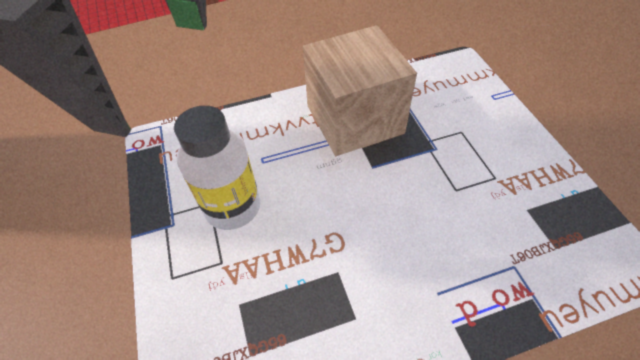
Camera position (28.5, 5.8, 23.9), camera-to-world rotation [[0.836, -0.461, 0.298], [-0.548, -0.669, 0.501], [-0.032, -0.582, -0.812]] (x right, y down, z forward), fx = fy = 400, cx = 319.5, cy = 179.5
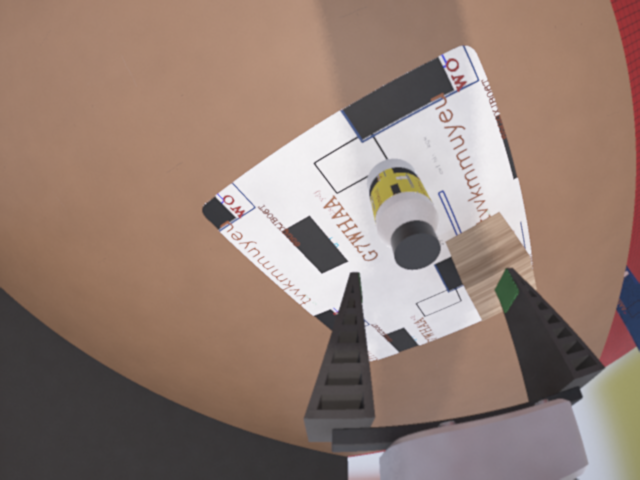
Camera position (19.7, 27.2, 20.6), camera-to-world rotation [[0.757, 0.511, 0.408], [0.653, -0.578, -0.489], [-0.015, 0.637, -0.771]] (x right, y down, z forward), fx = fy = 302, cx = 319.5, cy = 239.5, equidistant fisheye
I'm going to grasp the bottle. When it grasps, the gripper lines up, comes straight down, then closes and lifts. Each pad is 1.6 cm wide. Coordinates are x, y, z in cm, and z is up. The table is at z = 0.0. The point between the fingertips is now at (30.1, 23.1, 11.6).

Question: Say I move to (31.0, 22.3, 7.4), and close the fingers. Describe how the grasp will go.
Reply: It's held firmly, and lifts cleanly.
